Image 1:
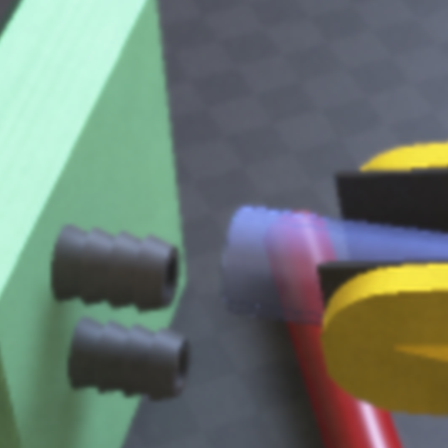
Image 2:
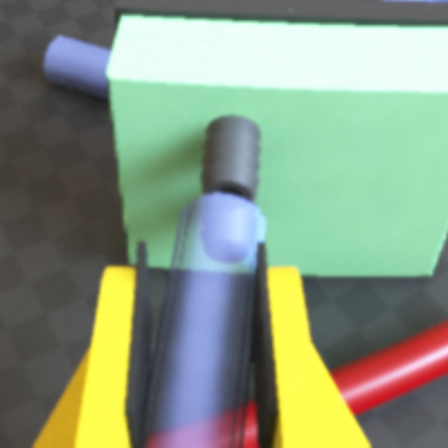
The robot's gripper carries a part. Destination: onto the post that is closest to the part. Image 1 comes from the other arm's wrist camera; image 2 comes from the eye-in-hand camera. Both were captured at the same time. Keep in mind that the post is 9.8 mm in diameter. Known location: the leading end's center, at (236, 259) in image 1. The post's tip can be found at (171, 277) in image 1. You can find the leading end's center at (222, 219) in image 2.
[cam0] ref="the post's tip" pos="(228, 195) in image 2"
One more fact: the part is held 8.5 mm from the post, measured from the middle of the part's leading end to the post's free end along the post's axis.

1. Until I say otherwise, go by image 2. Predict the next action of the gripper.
Swing the part's back end 2° right, pivoting on its leading end. Move the part 0.001 m right and 0.005 m to the far side. Then push it straight on.

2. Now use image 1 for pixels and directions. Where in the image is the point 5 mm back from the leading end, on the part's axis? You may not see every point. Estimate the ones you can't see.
(276, 265)

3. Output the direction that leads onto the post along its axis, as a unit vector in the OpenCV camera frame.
[-0.97, -0.14, 0.22]

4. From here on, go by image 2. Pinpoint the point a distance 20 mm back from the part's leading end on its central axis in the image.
(206, 333)

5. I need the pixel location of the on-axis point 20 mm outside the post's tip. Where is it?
(219, 301)

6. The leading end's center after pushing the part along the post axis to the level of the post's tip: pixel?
(225, 176)

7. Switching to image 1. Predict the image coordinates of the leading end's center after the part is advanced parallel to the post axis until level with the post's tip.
(166, 250)
